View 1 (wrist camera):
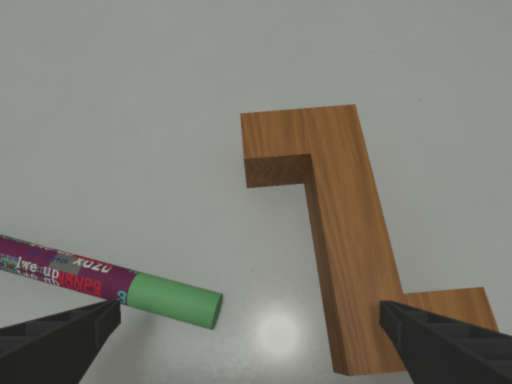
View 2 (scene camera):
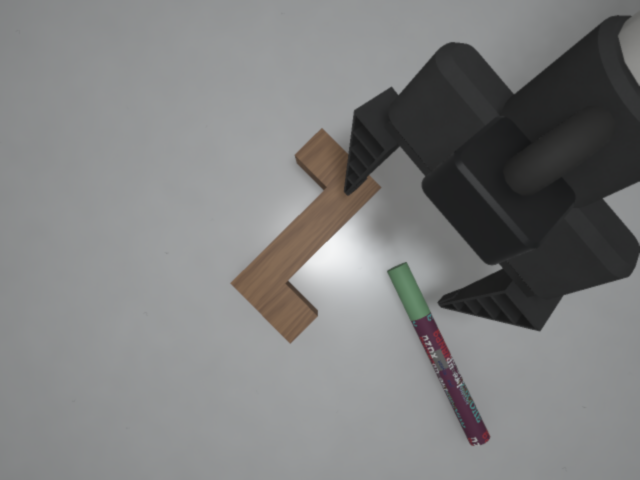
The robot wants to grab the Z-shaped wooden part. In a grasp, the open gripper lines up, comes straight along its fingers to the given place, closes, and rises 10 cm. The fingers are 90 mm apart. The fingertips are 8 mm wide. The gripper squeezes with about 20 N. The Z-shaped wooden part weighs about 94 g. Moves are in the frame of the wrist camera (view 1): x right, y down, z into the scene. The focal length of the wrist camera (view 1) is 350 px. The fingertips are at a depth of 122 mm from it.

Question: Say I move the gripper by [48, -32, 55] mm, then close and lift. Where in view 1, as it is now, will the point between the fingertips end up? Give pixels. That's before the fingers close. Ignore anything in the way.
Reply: [345, 211]

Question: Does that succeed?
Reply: Yes.
